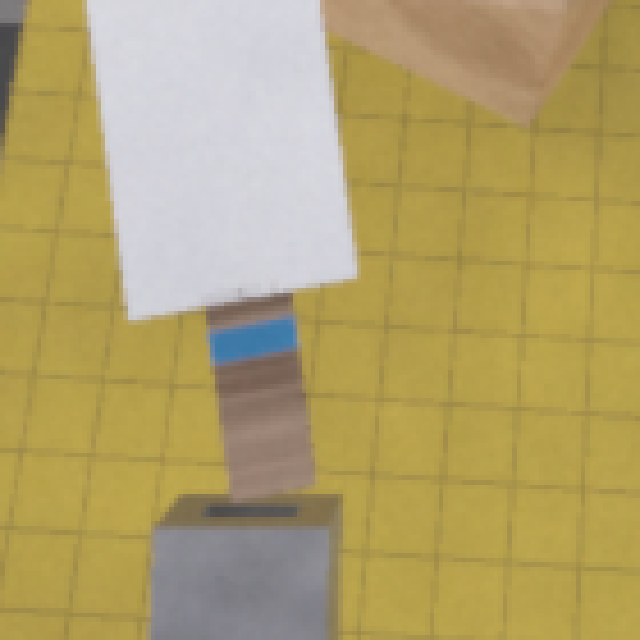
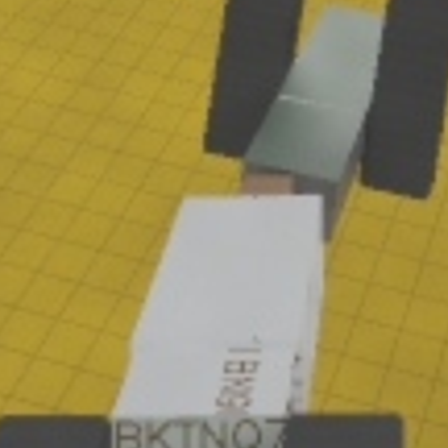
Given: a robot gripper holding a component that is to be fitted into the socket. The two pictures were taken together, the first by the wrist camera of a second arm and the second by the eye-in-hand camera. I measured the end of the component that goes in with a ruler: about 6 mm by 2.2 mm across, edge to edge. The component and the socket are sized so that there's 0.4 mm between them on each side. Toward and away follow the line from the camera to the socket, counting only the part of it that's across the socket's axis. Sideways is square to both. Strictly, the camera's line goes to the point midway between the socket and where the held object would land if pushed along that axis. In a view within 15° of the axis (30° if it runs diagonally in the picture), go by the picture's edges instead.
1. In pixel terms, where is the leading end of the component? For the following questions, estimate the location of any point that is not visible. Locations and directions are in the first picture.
[274, 488]
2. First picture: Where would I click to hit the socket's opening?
[251, 510]
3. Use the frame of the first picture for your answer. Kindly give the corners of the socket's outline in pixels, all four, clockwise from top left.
[208, 504], [301, 504], [295, 516], [200, 516]
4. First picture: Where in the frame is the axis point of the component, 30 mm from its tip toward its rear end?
[216, 66]
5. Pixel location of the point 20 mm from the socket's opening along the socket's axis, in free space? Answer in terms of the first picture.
[260, 224]
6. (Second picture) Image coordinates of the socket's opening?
[286, 201]
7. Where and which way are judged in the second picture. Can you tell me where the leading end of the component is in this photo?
[268, 184]
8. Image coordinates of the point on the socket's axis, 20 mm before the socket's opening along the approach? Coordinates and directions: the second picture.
[240, 304]
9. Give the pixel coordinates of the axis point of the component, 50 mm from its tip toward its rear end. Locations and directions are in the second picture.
[206, 439]
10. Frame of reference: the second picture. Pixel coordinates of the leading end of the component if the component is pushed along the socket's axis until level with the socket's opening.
[273, 174]
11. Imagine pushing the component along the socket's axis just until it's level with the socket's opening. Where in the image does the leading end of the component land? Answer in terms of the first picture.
[273, 523]
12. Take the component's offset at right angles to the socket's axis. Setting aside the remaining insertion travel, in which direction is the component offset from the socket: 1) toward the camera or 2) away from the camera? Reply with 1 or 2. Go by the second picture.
1
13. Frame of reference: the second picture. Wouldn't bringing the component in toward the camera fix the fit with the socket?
No
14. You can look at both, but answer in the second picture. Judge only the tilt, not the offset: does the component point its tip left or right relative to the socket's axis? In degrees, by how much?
left, 6°
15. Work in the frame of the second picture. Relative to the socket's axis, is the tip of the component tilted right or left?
left
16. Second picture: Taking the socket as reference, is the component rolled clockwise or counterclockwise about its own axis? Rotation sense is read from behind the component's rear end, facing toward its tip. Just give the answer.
counterclockwise
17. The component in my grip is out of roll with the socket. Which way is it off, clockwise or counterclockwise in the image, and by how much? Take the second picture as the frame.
Counterclockwise, by 9°.
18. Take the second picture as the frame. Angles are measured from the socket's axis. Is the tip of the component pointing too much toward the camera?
No
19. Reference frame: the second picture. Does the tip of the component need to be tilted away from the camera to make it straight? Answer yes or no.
no
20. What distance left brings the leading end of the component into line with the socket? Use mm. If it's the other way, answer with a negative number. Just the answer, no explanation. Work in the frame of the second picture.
-3
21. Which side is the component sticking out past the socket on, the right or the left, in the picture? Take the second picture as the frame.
left
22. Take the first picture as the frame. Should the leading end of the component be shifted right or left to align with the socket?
left
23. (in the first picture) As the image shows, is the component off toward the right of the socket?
Yes
